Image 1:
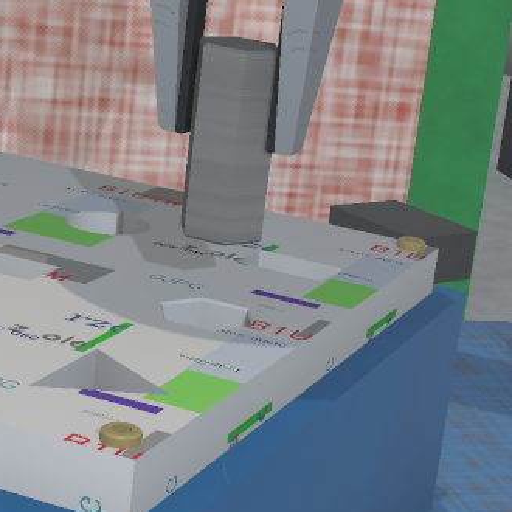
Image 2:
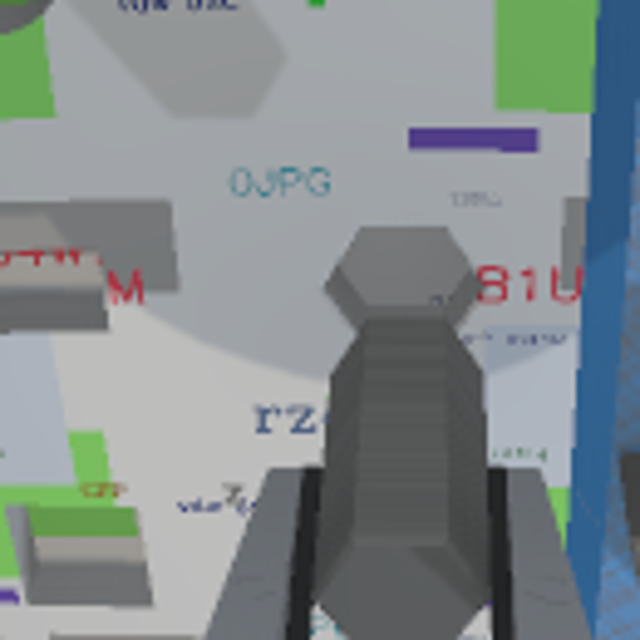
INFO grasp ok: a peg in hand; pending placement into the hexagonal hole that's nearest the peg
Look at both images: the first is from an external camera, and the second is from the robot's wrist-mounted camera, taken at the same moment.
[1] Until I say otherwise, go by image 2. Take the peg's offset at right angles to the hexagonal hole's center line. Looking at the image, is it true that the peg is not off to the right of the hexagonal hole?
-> No

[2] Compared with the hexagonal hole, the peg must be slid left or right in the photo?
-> Left

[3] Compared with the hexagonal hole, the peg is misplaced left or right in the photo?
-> Right
